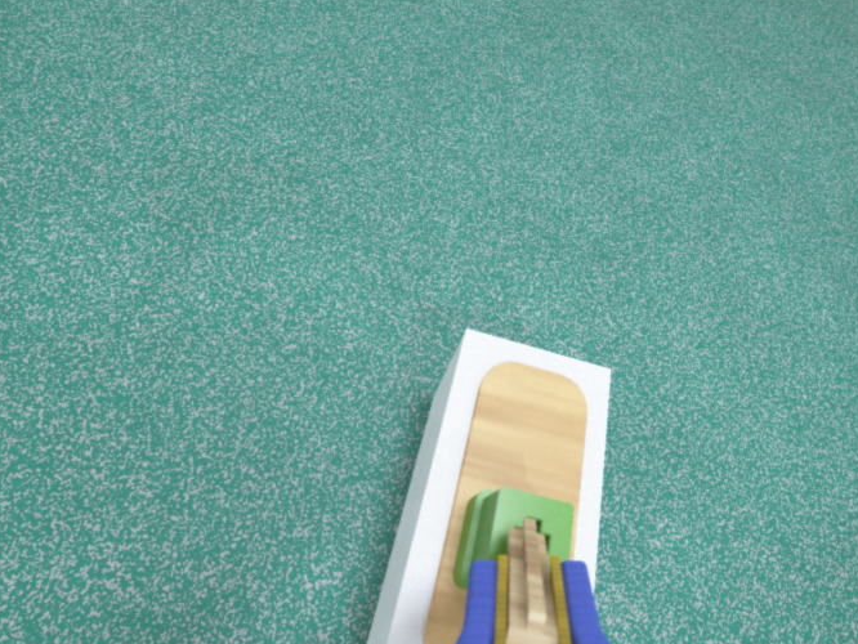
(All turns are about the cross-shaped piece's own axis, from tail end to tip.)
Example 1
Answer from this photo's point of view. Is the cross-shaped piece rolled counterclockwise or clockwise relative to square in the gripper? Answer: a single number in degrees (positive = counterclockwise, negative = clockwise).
-13

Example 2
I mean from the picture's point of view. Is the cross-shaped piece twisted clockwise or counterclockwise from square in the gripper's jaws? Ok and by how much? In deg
Clockwise, 13°

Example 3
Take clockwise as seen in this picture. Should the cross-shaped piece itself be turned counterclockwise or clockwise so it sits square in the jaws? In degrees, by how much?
Counterclockwise, 13°

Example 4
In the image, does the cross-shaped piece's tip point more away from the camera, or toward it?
Away
